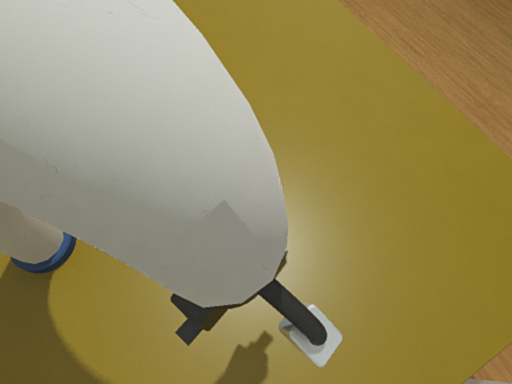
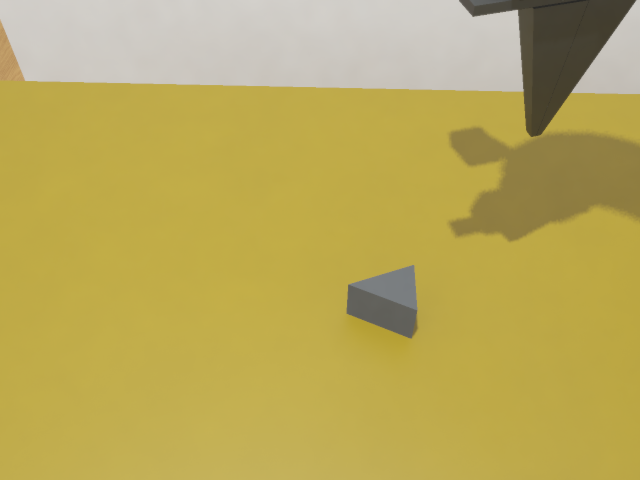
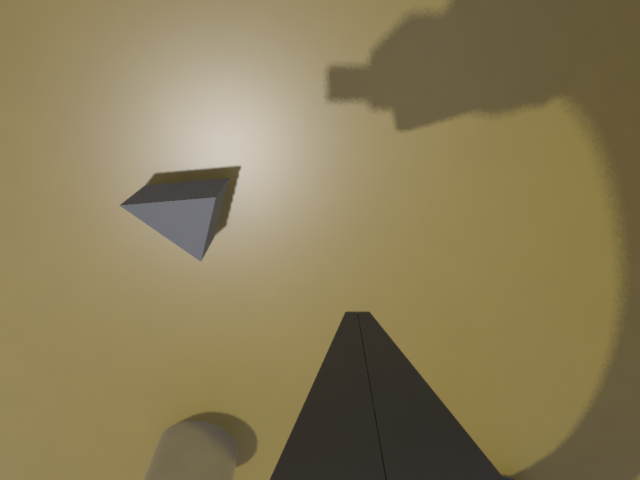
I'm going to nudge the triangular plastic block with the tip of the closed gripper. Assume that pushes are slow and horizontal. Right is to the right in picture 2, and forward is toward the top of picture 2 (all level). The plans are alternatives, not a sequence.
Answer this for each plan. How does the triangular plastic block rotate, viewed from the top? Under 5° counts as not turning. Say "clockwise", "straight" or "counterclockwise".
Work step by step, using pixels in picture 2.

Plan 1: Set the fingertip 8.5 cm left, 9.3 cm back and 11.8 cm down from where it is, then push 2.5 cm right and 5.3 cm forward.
Center of mass: [390, 301]
Path: [377, 384] to [410, 312]
Looking along the push, its line passes 1.4 cm right of the center of mass.
Pushing on the right turns it counterclockwise.
Answer: counterclockwise

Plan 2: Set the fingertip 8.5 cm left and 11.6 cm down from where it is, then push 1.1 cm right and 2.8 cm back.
Center of mass: [390, 301]
Path: [369, 262] to [387, 295]
The line of the push goes through the center of mass.
That leaves almost no lever to turn it.
Answer: straight

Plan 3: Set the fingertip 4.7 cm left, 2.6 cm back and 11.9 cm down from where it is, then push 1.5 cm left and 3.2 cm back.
Center of mass: [390, 301]
Path: [427, 295] to [409, 334]
Looking along the push, its line passes 2.0 cm left of the center of mass.
Pushing on the left turns it clockwise.
Answer: clockwise

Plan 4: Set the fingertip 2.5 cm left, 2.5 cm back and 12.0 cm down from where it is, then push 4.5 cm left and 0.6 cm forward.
Center of mass: [390, 301]
Path: [459, 295] to [393, 288]
Looking along the push, its line passes 1.4 cm right of the center of mass.
Pushing on the right turns it counterclockwise.
Answer: counterclockwise

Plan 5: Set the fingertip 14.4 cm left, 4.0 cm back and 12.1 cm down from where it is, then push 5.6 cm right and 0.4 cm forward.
Center of mass: [390, 301]
Path: [283, 314] to [367, 309]
Looking along the push, its line passes 0.2 cm right of the center of mass.
The fingertip meets that side 61° from head-on, so it slides along it, and the force ends up left of the center of mass.
That turns it clockwise.
Answer: clockwise
